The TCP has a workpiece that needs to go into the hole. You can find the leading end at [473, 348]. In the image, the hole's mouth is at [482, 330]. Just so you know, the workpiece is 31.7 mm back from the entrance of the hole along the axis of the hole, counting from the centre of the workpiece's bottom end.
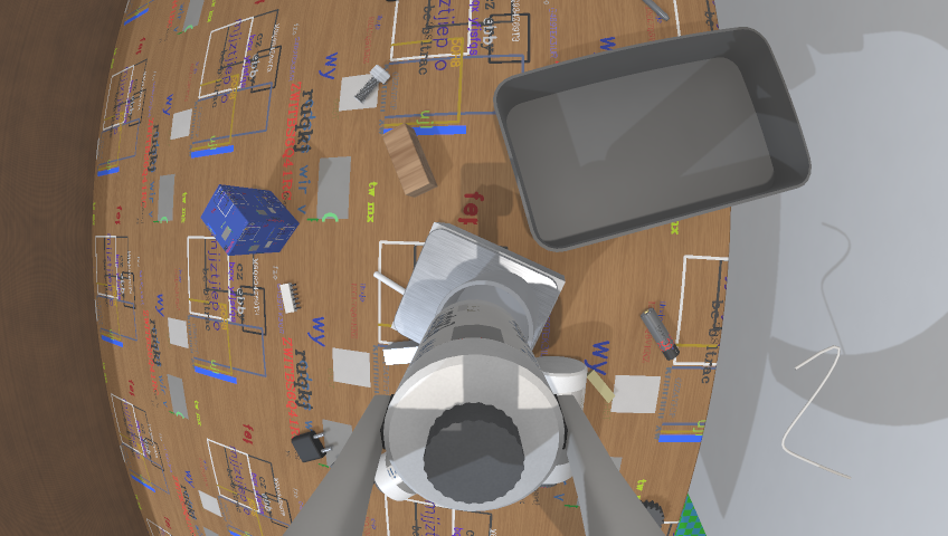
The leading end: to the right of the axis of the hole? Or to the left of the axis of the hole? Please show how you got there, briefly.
Leading end at [473, 348], hole at [482, 330]
Gap along the axis ≈ 31.7 mm
Pushed straight in, it lands at [484, 334]
Its miss has a component of 1.9 px to the right
Scale that way ≈ 1.62 px/mm
Offset = 1.9 / 1.62 = 1.2 mm
Final answer: Right
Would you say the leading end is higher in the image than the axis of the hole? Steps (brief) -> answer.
Leading end at [473, 348], hole at [482, 330]
Gap along the axis ≈ 31.7 mm
Pushed straight in, it lands at [484, 334]
Its miss has a component of 4.0 px toward the bottom of the picture
Scale that way ≈ 1.59 px/mm
Offset = 4.0 / 1.59 = 2.5 mm
Final answer: No
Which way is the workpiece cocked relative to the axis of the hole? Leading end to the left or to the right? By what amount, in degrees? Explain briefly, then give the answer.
Leading end at [473, 348]
50 mm back along its center line: [473, 379]
If it were straight, that would be at [450, 378]
The difference has a component of 22.9 px to the right
At about 2.32 px/mm, that's 22.9 / 2.32 = 9.9 mm
Its back end leans asin(9.9 / 50) = 11° that way, so its leading end points to the left
Final answer: 11° left
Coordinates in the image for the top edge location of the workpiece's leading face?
[473, 302]
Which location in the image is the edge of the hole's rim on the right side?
[528, 332]
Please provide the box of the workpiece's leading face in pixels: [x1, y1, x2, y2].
[427, 302, 520, 391]
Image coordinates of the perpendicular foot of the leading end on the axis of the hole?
[471, 343]
